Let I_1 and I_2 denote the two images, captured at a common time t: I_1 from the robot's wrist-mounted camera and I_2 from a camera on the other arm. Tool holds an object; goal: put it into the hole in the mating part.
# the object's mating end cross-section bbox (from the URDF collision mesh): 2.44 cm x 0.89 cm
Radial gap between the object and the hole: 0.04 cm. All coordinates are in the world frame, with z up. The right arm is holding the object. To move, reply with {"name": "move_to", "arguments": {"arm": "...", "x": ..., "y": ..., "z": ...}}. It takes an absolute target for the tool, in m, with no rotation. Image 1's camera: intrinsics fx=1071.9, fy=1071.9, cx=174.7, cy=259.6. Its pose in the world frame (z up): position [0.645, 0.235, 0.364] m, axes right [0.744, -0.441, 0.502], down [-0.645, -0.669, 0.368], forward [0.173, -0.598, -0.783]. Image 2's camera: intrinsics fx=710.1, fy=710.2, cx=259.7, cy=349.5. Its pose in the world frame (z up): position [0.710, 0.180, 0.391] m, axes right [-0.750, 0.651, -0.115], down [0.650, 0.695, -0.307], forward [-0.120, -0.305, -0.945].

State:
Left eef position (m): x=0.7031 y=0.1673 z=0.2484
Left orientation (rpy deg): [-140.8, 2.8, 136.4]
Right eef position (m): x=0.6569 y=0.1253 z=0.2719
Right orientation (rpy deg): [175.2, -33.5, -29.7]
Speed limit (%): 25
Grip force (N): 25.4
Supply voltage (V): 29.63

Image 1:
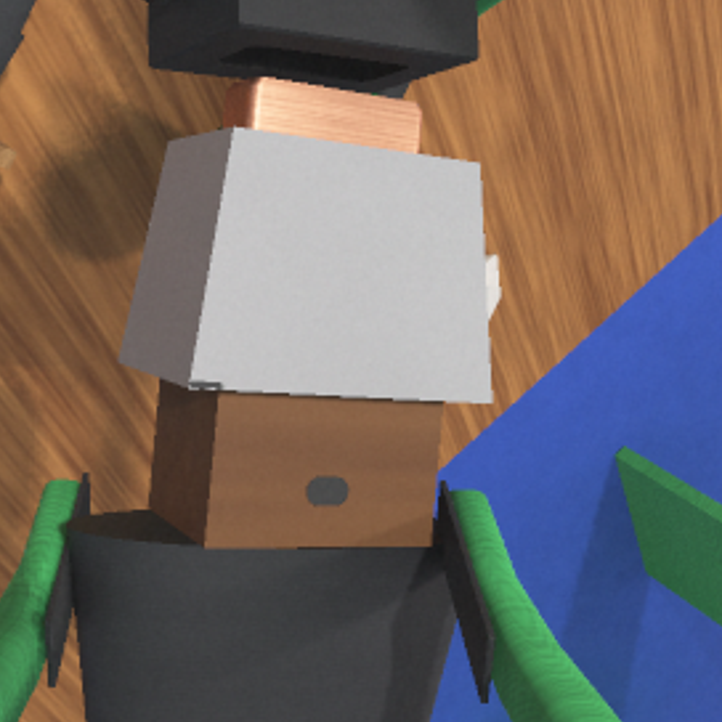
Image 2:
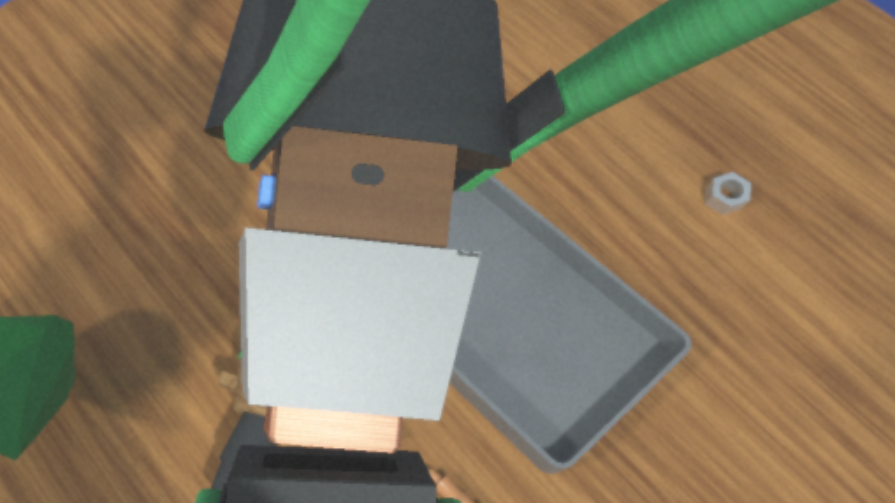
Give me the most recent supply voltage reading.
29.63 V
